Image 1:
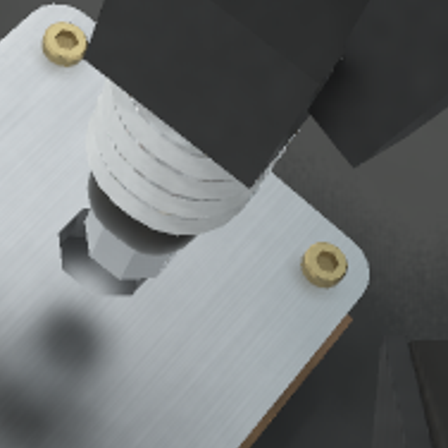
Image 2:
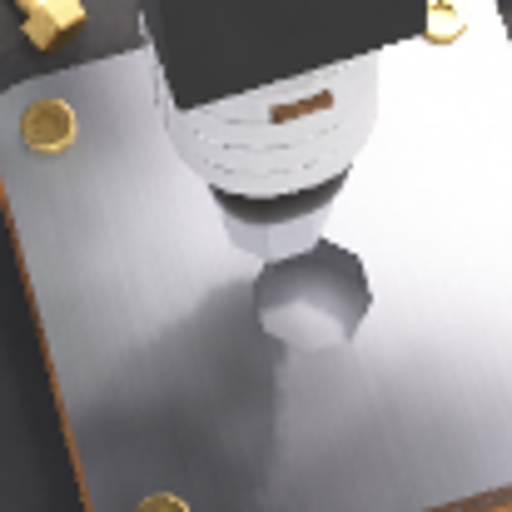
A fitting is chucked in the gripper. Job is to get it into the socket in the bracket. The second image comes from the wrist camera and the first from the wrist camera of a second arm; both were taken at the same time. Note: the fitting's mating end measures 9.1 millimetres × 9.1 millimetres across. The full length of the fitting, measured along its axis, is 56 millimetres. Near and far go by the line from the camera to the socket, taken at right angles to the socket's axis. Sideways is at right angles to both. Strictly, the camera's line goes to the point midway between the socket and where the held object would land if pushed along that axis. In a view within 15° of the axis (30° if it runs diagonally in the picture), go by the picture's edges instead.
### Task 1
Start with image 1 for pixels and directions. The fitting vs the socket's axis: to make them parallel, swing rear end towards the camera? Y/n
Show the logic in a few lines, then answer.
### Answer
If it were straight, the fitting would be seen about 31° from end-on
It's seen about 26° from end-on
Its rear end leans 31 - 26 = 5° towards the camera, so its tip points away from the camera
Answer: No
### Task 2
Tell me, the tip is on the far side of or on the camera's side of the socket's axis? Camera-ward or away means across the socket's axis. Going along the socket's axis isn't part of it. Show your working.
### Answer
Image 1: tip at [130, 238], socket at [107, 251]
Image 2: tip at [274, 211], socket at [312, 293]
Let g be the gap along the axis, d the offset away from image 1's camera, and s the offset to the right in image 1
s ≈ 1.4 mm
In image 1 it looks 2.4 mm out along the axis: 0.49 g + 0.87 d - 0.01 s = 2.4
In image 2 it looks 6.8 mm out along the axis: 0.28 g - 0.82 d - 0.5 s = 6.8
Solving: g = 13.2 mm, d = -4.6 mm
Answer: Camera's side
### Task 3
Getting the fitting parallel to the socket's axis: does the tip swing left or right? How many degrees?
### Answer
Left, 1 degree
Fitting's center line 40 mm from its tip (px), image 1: [234, 42]
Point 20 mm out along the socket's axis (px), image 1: [157, 164]
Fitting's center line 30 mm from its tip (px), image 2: [261, 30]
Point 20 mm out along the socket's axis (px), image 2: [316, 223]
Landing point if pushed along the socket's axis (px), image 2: [275, 257]
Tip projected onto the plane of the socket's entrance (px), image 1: [99, 290]
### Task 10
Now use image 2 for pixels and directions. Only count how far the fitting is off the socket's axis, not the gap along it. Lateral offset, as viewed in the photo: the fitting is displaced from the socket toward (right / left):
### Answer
Left
